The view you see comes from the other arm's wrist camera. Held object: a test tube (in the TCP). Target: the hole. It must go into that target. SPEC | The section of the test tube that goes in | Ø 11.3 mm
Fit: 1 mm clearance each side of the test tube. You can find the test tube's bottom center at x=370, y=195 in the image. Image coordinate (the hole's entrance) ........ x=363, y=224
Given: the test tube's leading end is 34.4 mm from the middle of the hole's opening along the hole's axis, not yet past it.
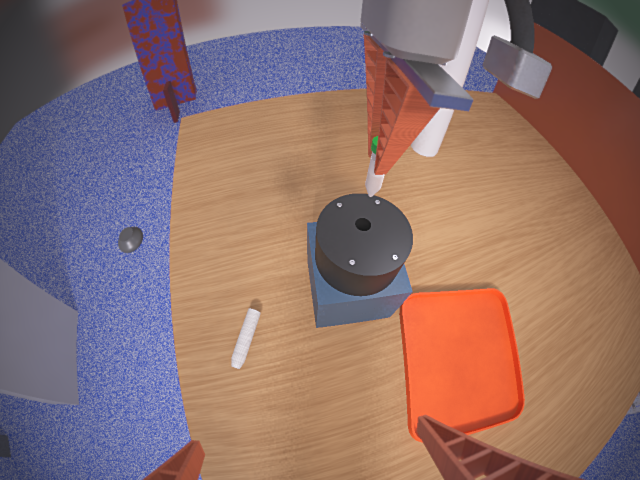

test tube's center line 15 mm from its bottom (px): x=374, y=180
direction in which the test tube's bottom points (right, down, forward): [-0.04, 0.57, 0.82]
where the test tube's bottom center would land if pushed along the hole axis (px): x=362, y=223

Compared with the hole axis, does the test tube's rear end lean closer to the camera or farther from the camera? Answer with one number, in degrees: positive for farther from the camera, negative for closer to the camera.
+2
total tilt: 2°
